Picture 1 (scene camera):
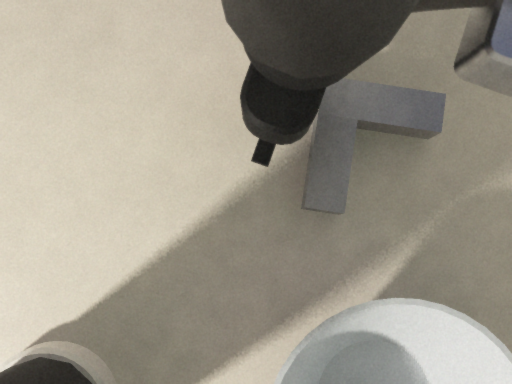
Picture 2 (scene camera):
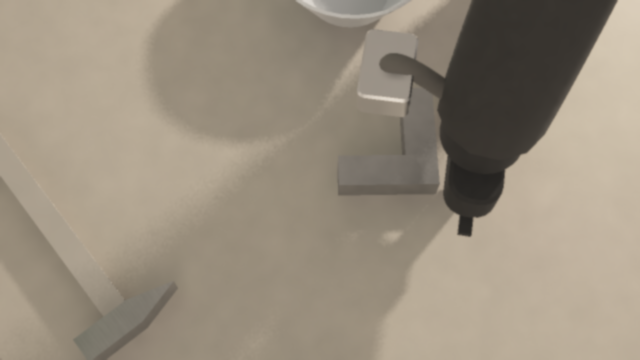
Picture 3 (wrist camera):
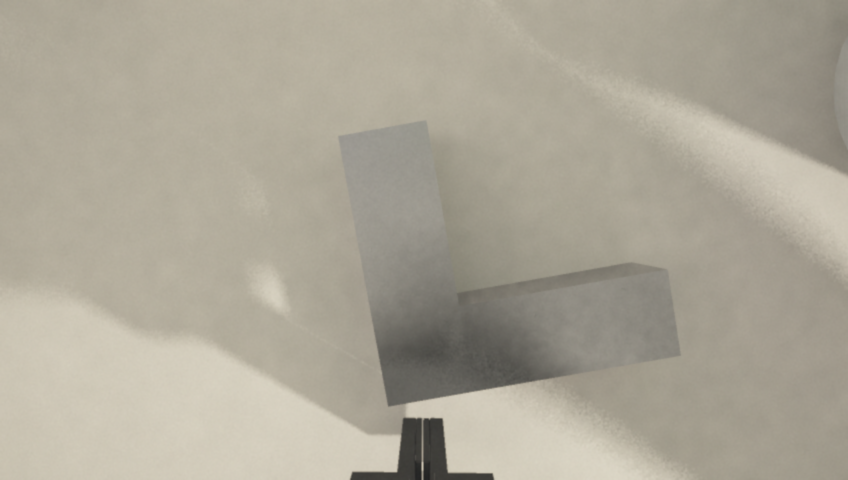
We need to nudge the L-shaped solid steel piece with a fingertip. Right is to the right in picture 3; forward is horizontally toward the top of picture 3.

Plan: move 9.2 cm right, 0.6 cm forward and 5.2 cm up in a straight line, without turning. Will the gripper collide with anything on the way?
No.
